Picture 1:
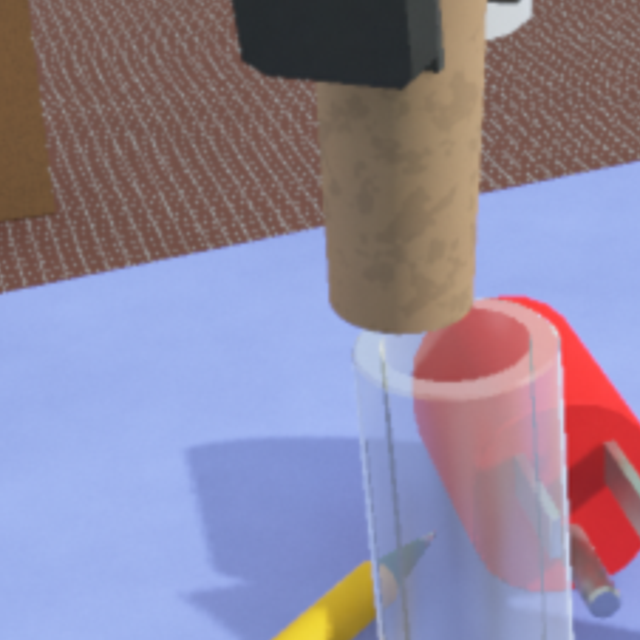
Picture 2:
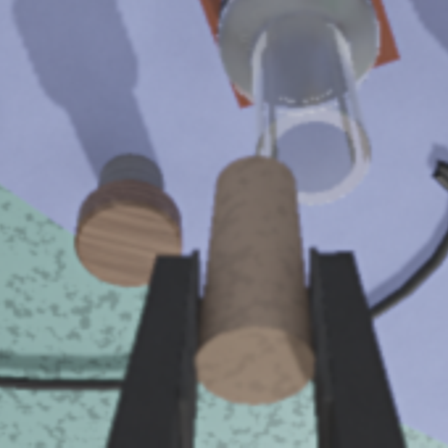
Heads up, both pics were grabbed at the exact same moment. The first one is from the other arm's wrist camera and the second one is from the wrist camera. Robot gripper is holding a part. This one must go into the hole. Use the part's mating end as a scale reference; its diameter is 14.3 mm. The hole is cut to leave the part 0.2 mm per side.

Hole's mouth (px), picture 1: (455, 343)
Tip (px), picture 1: (401, 297)
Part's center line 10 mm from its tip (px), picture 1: (400, 199)
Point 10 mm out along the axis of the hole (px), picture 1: (448, 251)
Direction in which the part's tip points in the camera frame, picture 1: [0.04, 0.87, 0.49]
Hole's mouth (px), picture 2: (313, 157)
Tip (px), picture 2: (255, 187)
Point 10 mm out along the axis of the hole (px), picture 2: (317, 186)
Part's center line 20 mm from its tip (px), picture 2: (255, 263)
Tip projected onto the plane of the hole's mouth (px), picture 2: (255, 158)
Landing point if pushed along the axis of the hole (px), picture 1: (409, 392)
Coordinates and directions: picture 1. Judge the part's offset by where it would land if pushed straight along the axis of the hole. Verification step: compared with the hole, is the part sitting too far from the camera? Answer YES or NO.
NO
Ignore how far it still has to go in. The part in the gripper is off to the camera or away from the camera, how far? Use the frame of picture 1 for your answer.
To the camera, 8.7 mm.
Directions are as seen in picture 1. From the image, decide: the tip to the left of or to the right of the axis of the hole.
Left
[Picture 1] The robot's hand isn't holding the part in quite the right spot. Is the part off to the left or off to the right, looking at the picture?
It's off to the left.
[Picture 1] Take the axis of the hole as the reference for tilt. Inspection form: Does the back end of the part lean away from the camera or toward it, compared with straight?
The back end leans 2° toward the camera.
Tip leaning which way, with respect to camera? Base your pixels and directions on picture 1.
Away from the camera.
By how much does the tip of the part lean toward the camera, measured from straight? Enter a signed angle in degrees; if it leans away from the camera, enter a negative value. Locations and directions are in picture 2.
4°
